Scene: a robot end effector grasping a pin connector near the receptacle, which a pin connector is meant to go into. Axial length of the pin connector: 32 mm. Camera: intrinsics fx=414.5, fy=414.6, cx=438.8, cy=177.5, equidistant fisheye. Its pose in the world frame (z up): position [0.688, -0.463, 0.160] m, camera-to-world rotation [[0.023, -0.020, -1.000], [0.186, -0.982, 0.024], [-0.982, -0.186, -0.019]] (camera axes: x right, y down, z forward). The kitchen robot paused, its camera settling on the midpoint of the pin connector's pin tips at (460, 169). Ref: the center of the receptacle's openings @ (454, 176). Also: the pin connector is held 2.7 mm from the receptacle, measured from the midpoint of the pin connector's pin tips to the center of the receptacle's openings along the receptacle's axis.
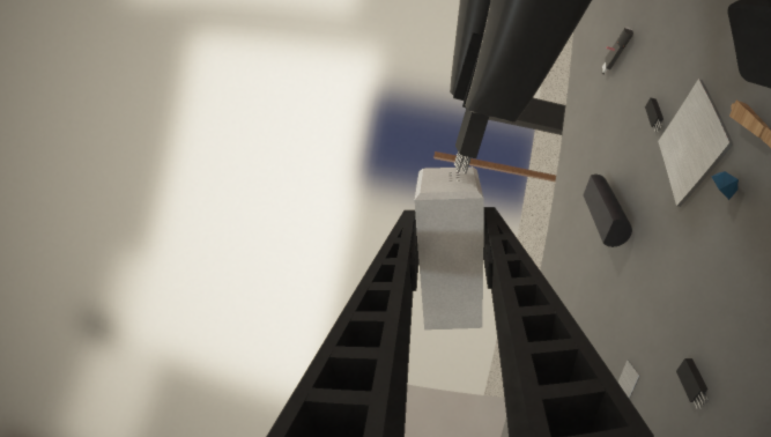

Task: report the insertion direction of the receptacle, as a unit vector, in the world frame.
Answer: [-0.36, -0.91, -0.22]
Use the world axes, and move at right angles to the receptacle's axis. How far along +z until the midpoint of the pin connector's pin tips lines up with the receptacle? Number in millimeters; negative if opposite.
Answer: +2.1
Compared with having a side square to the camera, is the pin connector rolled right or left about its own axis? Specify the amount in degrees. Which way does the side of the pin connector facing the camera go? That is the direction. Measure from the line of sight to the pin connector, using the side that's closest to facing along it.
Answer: Right, 13 deg
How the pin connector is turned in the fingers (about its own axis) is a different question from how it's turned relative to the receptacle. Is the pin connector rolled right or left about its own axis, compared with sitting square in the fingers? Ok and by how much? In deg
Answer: Left, 7 deg
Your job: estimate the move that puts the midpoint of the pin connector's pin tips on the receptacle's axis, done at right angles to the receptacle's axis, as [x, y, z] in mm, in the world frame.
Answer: [-0.3, -0.4, 2.1]
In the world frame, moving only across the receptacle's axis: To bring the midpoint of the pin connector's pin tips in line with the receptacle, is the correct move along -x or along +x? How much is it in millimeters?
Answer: -x, 0.3 mm
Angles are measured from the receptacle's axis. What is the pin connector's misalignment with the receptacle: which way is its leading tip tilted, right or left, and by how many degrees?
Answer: Left, 18 degrees
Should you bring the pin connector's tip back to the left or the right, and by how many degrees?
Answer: The right, 18°
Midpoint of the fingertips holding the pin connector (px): (479, 107)
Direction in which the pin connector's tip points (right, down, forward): [-0.27, 0.92, 0.29]
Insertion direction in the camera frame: [0.04, 0.94, 0.34]
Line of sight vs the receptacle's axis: 70 deg
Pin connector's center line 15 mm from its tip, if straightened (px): (459, 127)
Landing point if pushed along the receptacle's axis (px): (460, 176)
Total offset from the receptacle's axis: 2.1 mm
